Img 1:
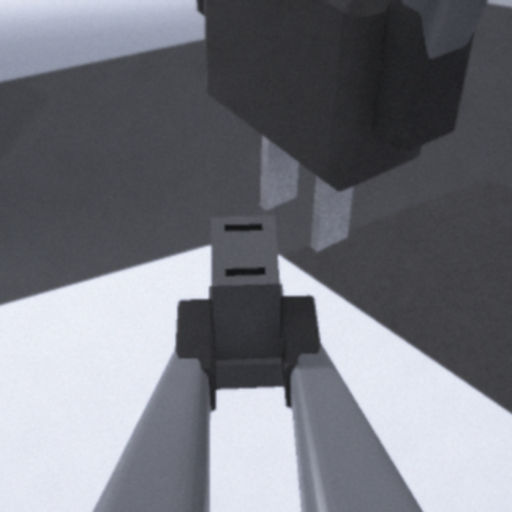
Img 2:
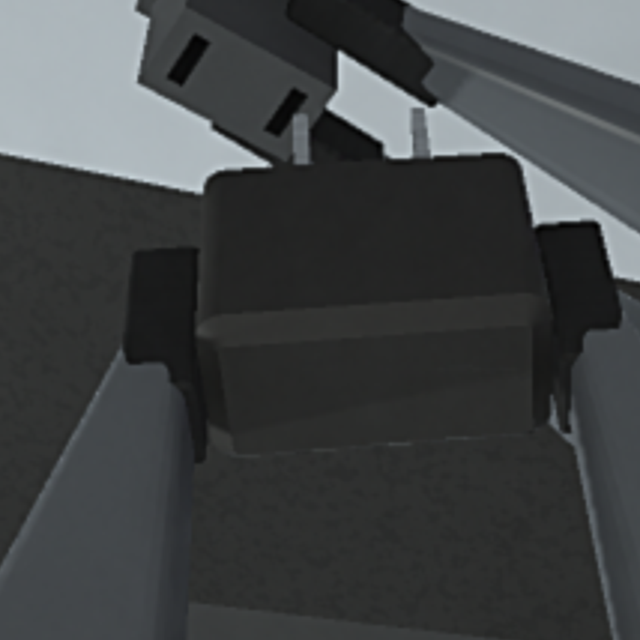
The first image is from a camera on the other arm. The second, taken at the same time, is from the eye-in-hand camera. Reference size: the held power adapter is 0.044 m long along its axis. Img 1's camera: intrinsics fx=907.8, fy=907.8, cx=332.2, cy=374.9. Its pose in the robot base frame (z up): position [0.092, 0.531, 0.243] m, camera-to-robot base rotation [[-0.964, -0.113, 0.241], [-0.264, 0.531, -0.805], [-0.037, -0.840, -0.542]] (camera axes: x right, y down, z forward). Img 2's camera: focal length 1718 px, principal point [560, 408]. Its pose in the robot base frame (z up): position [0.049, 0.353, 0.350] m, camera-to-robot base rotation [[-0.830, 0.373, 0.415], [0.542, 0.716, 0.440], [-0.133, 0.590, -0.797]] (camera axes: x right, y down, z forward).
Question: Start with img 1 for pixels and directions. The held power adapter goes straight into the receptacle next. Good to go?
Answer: No. Tilt the held power adapter's back end 3° left, pivoting on its tip. Turn it 35° clockwise, as seen from its back end. Shift the held power adapter 9.9 mm left and 10.5 mm away from the camera. Then slide it straight in.
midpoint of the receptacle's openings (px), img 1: [244, 249]
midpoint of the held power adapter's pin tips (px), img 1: [303, 223]
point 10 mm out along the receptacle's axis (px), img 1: [242, 201]
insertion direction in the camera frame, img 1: [-0.04, 0.70, 0.71]
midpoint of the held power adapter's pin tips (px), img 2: [360, 134]
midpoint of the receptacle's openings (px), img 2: [237, 86]
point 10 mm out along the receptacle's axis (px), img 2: [232, 134]
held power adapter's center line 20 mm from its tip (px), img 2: [368, 238]
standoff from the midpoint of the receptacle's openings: 13.2 mm
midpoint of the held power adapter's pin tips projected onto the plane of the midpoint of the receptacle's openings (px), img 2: [361, 71]
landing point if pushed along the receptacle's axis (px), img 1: [302, 286]
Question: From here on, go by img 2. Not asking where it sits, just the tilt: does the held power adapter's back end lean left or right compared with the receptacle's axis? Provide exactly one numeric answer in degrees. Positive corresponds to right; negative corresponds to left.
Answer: 3
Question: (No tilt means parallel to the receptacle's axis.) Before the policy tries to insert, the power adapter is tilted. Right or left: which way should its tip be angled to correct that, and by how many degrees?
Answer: Right, 3 degrees
